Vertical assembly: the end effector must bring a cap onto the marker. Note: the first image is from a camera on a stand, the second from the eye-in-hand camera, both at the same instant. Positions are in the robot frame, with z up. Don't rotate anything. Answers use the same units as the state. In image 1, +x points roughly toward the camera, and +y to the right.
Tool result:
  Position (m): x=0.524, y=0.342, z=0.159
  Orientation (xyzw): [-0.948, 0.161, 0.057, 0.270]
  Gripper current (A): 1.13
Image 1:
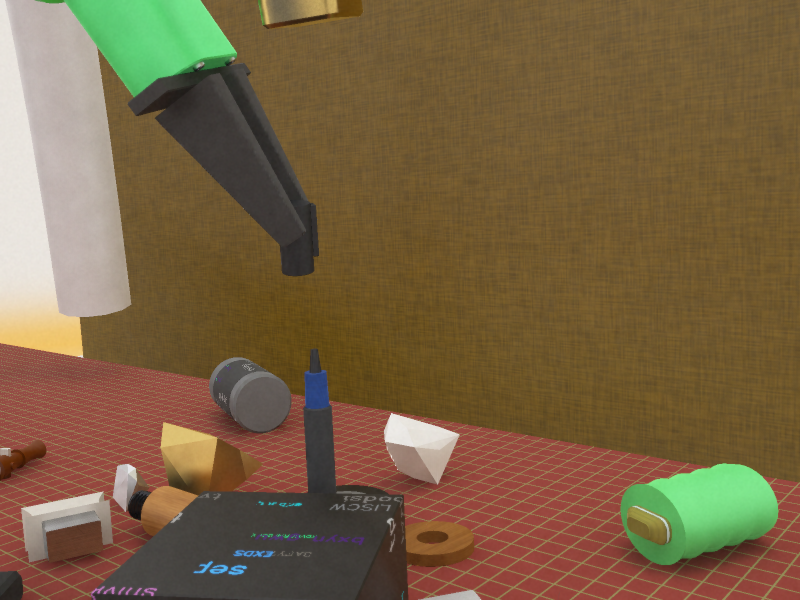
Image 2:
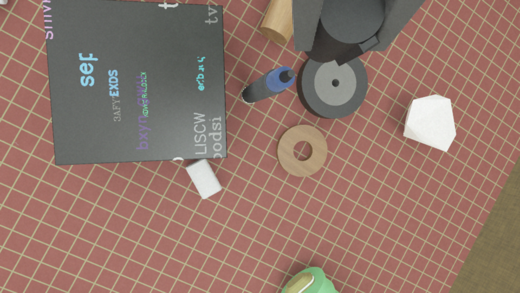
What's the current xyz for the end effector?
x=0.524, y=0.342, z=0.159

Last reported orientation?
[-0.948, 0.161, 0.057, 0.270]
